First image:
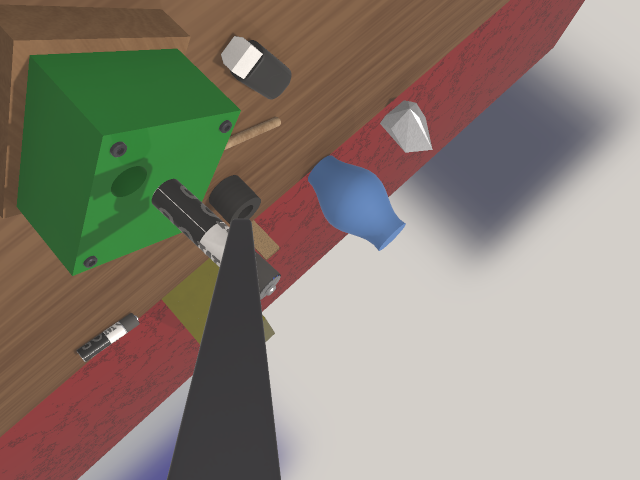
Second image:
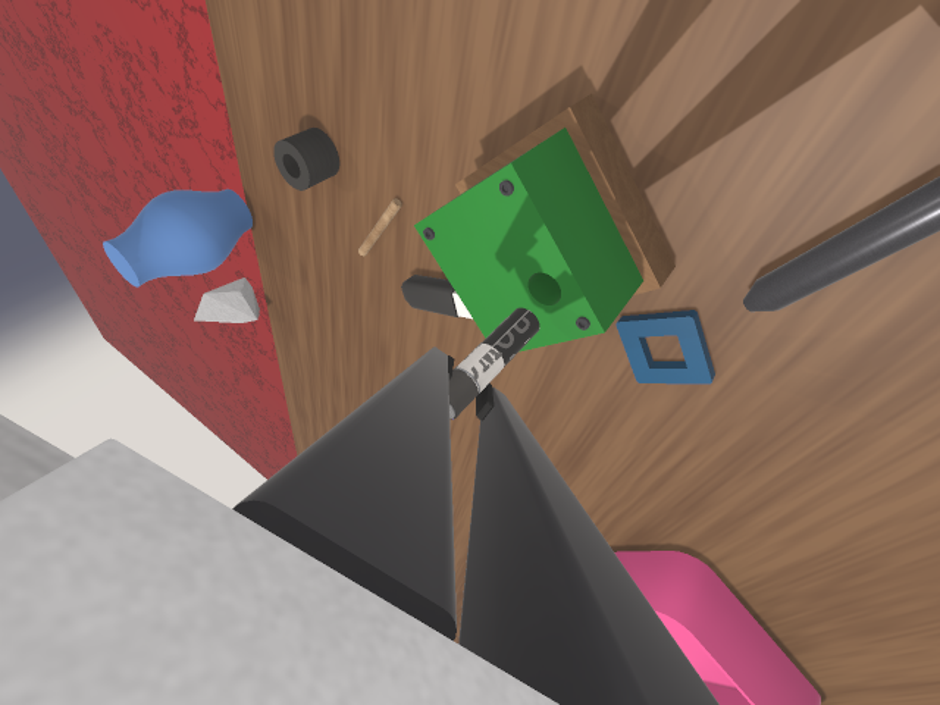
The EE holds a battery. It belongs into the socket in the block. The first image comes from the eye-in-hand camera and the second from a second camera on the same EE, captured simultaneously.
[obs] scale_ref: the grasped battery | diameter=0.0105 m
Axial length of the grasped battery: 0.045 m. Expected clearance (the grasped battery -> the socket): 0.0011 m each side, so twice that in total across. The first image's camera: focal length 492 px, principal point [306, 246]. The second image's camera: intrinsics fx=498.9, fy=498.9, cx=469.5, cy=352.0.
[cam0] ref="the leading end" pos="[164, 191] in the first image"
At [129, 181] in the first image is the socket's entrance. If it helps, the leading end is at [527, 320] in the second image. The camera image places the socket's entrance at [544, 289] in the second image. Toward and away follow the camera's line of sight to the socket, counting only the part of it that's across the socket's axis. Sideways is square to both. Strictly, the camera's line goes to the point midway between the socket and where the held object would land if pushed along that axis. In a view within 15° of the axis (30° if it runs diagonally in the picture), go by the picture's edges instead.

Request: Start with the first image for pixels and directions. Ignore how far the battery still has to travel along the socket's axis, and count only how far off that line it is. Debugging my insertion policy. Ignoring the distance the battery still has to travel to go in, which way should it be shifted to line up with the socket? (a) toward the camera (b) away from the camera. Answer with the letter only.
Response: b

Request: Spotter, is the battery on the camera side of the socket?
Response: Yes

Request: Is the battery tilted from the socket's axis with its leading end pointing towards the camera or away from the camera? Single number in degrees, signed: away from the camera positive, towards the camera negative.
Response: -2.5

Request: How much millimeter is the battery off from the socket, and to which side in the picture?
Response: 6 mm to the right
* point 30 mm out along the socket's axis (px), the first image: [190, 249]
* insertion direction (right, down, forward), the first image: [-0.68, -0.69, 0.23]
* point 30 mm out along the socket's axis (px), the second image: [496, 338]
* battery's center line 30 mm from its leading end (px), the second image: [471, 376]
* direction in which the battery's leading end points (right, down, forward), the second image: [0.61, -0.59, 0.52]
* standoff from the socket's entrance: 11 mm
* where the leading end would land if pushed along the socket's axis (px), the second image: [542, 303]
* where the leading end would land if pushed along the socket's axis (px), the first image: [142, 168]

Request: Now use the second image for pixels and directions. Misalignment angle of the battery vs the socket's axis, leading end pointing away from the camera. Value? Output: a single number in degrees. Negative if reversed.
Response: -4.9

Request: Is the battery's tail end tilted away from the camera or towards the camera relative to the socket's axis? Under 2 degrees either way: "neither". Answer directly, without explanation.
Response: away
